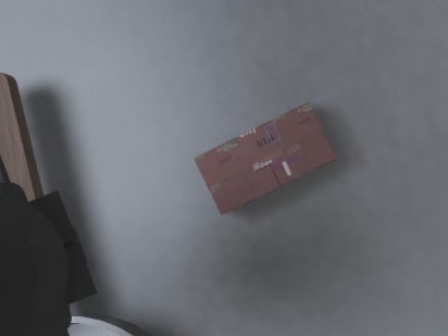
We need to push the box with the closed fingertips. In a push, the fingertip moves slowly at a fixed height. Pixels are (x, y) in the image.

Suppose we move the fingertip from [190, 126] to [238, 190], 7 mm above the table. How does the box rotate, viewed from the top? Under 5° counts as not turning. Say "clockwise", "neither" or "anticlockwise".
anticlockwise
